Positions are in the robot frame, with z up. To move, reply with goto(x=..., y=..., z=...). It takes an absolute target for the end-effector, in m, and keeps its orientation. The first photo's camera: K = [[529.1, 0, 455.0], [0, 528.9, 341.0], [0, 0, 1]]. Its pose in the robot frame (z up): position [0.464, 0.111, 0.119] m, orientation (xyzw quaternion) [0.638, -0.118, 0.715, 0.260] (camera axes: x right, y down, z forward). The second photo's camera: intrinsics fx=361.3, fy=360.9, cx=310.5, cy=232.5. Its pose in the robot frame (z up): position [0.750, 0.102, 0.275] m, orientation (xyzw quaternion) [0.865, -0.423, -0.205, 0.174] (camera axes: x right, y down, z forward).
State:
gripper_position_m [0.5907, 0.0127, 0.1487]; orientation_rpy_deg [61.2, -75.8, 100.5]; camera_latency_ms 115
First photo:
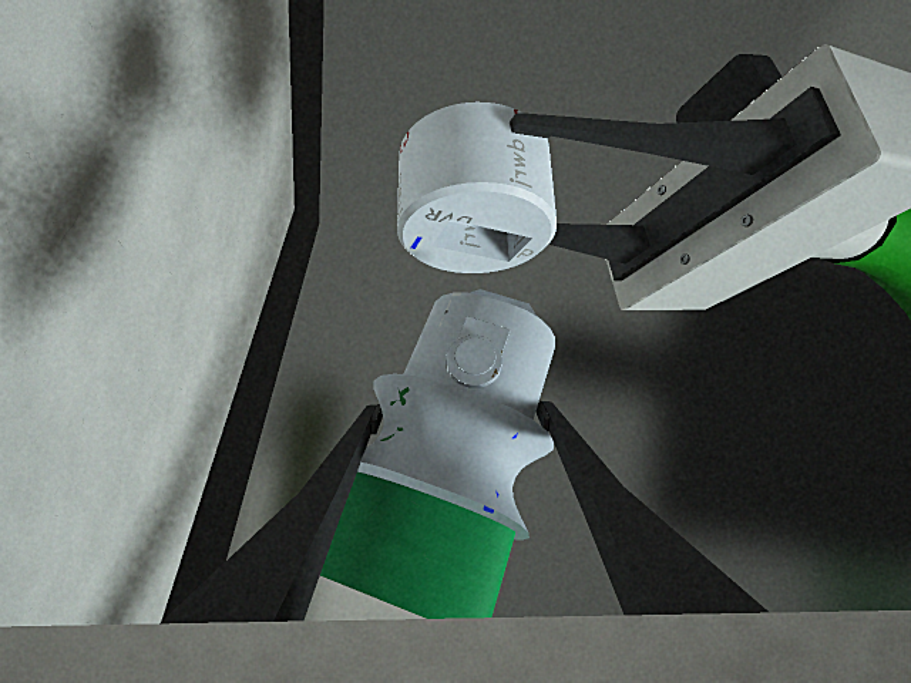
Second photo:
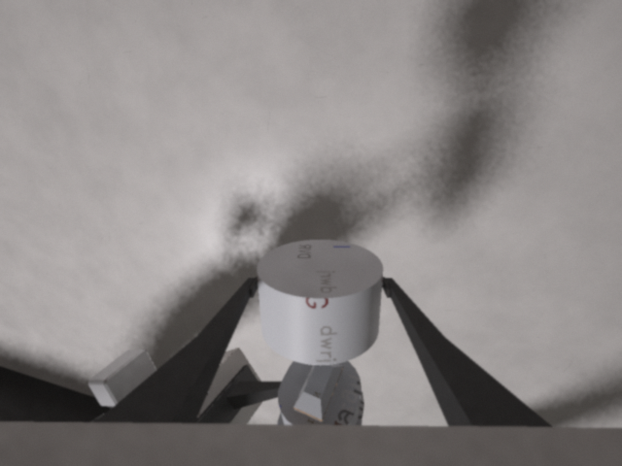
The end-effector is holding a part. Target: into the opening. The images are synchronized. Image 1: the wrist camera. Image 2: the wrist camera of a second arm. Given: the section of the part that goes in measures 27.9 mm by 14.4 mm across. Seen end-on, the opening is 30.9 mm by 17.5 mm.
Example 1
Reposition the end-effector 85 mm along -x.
goto(x=0.5057, y=0.0127, z=0.1487)
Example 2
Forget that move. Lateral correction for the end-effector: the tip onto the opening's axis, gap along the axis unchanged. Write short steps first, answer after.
Now at [0.5907, 0.0127, 0.1487]
Move by [0.0003, -0.0016, -0.0061]
x: 0.5907 + 0.0003 = 0.5910
y: 0.0127 - 0.0016 = 0.0111
z: 0.1487 - 0.0061 = 0.1426
=> goto(x=0.5910, y=0.0111, z=0.1426)
